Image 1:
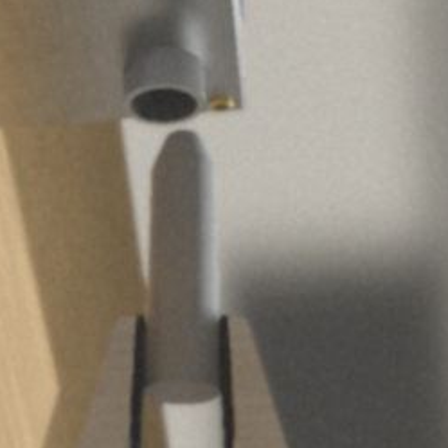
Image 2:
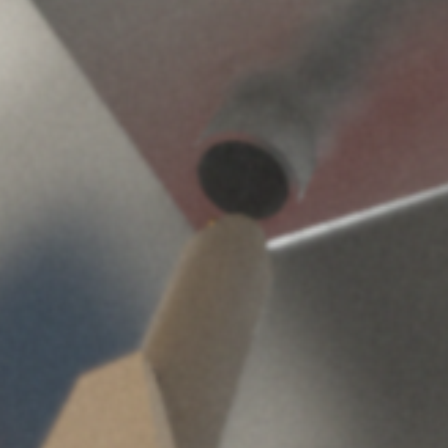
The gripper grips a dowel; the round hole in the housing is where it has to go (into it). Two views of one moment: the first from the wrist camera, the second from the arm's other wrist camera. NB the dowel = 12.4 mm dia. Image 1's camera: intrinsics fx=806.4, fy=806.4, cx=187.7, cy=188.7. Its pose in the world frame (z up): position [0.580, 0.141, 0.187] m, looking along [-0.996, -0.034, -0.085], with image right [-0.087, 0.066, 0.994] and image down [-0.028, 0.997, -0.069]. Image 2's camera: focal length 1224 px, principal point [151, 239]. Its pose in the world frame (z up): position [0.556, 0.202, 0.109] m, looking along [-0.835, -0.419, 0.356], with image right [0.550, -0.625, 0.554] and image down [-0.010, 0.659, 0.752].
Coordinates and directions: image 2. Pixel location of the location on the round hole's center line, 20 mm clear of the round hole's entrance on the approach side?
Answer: [192, 272]
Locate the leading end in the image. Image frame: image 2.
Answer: [238, 236]
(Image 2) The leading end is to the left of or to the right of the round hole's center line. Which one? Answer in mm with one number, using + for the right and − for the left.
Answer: 3.1
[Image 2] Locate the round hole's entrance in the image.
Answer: [242, 181]
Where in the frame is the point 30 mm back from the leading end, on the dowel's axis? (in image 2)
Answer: [184, 381]
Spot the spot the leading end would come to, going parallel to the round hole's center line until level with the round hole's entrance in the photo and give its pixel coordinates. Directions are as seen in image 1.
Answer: [182, 104]
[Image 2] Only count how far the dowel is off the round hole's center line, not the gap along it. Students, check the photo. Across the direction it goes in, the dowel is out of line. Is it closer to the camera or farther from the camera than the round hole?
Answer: Farther
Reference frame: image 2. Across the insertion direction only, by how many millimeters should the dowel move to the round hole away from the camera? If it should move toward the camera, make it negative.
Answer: -2.1 mm
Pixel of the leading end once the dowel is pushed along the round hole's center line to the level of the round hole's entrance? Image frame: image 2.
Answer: [256, 202]
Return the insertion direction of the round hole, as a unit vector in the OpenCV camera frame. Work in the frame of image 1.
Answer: [-0.03, -0.91, 0.41]
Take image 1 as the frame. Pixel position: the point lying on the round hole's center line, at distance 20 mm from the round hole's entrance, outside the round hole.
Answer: [165, 198]
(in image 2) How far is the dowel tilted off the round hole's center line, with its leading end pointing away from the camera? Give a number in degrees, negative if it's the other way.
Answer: 7
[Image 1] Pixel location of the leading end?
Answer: [183, 140]
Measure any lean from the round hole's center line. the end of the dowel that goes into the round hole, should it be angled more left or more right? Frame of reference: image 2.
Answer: right
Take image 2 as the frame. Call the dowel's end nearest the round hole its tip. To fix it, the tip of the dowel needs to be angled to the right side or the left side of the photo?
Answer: It needs to be angled to the right side.
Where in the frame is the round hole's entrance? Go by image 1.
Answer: [164, 105]
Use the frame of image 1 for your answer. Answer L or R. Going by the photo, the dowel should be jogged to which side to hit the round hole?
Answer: L
